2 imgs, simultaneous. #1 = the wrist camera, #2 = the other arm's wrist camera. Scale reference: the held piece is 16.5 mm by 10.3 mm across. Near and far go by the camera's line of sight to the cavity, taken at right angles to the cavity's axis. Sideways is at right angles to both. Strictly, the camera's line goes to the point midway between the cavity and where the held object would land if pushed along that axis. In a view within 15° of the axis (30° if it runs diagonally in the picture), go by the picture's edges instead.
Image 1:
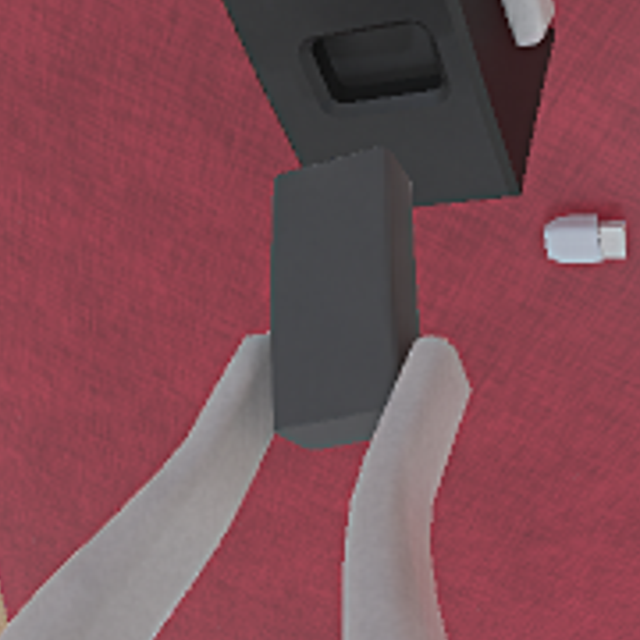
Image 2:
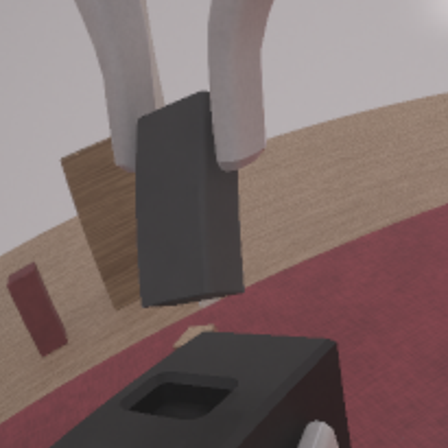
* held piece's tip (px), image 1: (342,179)
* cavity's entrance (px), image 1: (373,71)
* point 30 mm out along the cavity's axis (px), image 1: (305,236)
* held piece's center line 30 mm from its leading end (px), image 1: (350,407)
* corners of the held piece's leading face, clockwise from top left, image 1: (269,175), (387,144), (414,184), (304,212)
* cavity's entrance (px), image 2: (177,393)
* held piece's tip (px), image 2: (192,300)
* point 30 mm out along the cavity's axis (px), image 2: (140,214)
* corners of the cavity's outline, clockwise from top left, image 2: (122,404), (160,374), (234,382), (197,416)
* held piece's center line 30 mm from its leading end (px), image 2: (186,125)
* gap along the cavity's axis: 14.2 mm
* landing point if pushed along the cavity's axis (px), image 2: (208,378)
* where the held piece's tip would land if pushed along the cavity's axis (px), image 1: (371,109)

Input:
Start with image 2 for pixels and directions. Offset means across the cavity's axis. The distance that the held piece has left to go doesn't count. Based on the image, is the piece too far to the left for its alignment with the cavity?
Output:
No

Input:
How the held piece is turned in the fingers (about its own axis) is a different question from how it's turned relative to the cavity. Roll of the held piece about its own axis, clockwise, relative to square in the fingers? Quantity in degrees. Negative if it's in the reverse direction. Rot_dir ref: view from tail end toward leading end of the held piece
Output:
+4

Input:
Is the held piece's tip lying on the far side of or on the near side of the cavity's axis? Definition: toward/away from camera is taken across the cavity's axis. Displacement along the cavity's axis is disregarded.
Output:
far side

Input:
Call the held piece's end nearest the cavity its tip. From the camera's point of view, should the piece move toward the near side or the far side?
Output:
Toward the near side.

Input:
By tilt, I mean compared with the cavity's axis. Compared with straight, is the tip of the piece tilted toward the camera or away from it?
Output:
The tip is tilted 19° toward the camera.

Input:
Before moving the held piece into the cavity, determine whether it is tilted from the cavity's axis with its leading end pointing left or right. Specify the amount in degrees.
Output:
left, 6°
